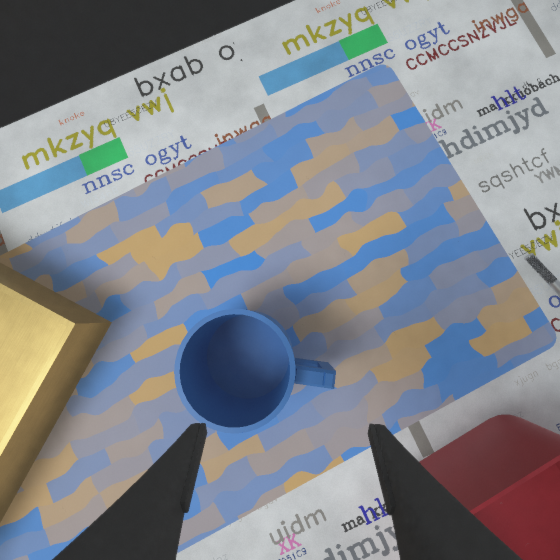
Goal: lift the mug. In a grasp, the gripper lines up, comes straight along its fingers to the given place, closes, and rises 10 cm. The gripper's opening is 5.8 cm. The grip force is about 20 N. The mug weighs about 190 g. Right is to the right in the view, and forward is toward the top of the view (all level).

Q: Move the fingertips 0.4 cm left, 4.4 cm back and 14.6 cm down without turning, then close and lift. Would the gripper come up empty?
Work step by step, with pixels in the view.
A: Open fingertips: [245, 421] and [318, 421]
Their height above the table: 1.8 cm
Way in: clear.
Between the pads: nothing. They close 1.1 cm to the side of it.
Answer: Yes.
